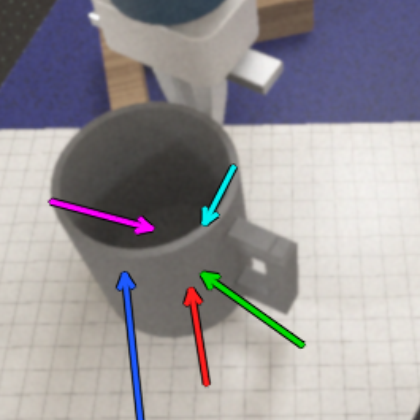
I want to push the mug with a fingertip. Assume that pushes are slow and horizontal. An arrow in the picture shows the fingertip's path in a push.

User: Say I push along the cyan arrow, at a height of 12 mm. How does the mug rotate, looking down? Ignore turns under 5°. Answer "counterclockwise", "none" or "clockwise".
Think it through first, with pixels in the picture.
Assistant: The push goes from [233, 167] to [204, 223].
In the picture, it goes mostly down.
The center of mass is at [177, 237]. Projected to the push's height, it's at [185, 261].
The push's line passes through the center of mass.
Pushing down, through the center of mass, slides it with almost no turn.
Answer: none
